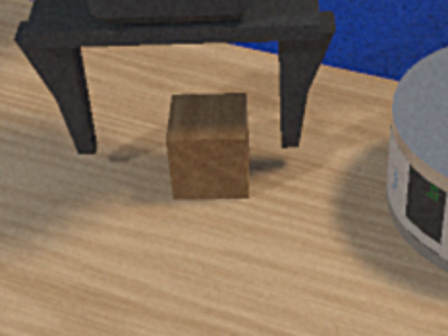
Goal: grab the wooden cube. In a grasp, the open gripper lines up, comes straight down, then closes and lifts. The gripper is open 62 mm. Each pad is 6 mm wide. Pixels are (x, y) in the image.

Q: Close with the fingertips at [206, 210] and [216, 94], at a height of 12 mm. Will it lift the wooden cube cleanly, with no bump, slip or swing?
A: Yes.
